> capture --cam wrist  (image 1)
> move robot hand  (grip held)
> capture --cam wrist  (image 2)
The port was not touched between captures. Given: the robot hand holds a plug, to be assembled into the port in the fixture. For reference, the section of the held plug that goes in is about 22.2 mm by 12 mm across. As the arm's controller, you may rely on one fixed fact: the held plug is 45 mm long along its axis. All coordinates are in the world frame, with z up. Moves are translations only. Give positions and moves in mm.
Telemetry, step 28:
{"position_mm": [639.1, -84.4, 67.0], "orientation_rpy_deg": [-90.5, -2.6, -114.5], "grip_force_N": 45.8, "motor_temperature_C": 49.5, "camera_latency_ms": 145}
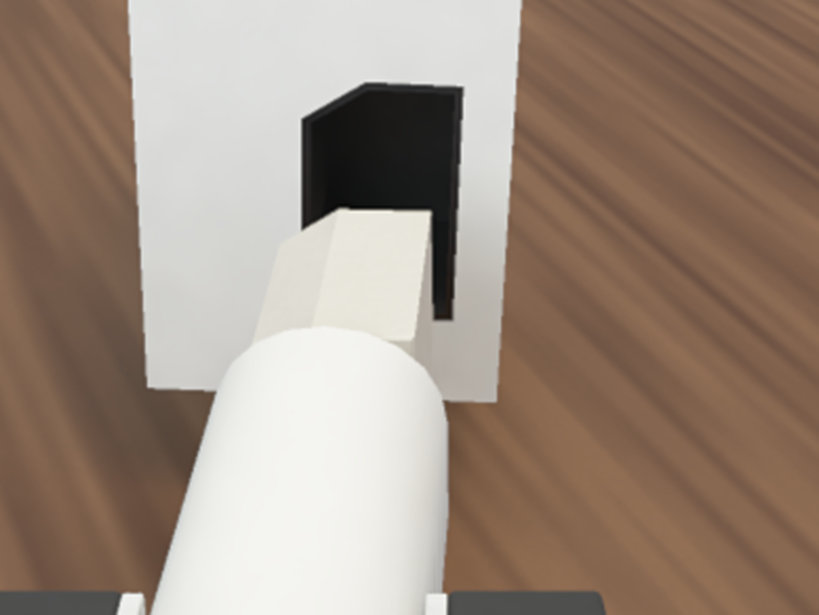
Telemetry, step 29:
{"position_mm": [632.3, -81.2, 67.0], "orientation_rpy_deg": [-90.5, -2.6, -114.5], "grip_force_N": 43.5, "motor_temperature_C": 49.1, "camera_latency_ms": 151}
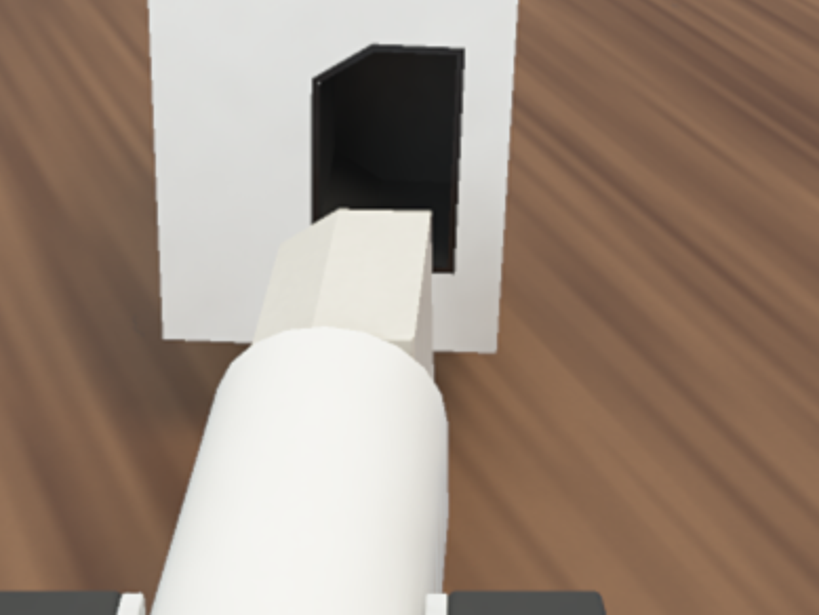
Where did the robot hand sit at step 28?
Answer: [639.1, -84.4, 67.0]
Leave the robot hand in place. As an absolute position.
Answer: [632.3, -81.2, 67.0]
